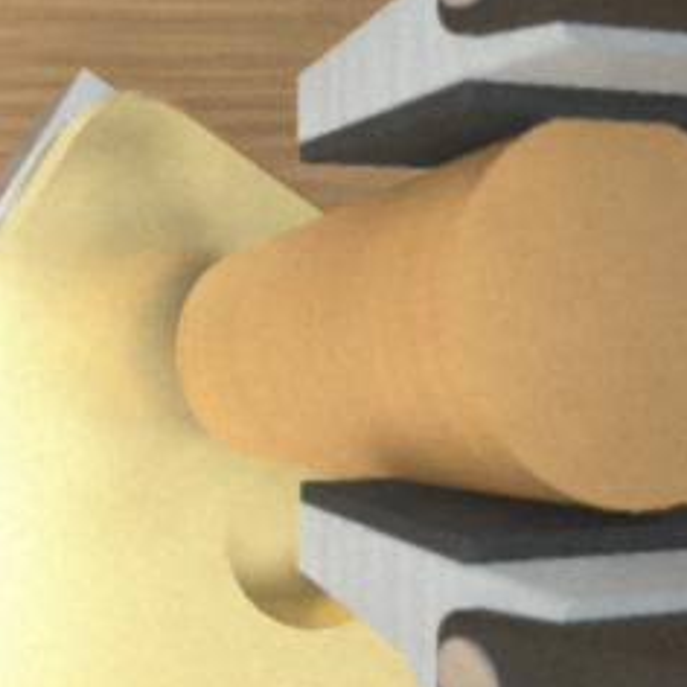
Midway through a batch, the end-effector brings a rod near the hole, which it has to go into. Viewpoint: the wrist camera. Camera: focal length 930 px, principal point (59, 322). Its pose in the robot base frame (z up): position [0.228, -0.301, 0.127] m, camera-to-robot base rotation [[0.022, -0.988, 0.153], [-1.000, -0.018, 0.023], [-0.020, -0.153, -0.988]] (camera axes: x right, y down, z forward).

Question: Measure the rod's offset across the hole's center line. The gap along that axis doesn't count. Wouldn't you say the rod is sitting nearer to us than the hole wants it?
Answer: Yes
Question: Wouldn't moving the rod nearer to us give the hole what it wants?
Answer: No
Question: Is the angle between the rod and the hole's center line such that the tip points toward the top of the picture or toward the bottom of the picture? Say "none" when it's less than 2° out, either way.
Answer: down
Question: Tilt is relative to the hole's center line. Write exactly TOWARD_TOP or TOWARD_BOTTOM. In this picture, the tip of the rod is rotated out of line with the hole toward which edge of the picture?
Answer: TOWARD_BOTTOM
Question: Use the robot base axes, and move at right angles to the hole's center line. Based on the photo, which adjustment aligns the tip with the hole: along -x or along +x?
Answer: -x
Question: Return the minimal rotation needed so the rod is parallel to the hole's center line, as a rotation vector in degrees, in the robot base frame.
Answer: [1, -5, -1]
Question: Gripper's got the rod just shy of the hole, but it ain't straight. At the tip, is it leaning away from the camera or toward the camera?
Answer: Away
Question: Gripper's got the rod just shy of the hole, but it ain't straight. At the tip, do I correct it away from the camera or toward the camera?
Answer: Toward
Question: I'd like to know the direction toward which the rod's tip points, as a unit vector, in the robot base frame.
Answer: [0.06, 0.23, -0.97]
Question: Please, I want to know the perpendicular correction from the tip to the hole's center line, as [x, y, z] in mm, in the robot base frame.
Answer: [-21.9, -10.1, -5.9]
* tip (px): (281, 351)
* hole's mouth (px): (320, 526)
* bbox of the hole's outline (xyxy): [224, 424, 411, 629]
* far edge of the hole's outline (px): (408, 548)
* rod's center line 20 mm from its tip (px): (374, 339)
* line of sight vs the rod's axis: 26.0°
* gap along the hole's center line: 9.0 mm
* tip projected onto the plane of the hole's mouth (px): (248, 349)
